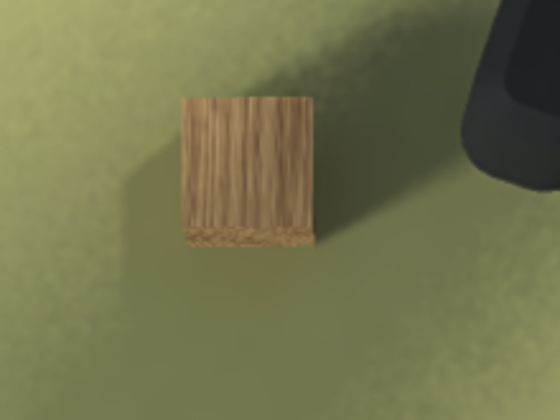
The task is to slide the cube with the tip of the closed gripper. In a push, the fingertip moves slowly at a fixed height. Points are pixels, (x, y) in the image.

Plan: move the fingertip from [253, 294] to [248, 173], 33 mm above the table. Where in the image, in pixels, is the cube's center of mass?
[249, 173]

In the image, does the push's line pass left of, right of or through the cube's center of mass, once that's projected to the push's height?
Through it

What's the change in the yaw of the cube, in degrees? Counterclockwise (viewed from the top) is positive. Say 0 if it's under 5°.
0
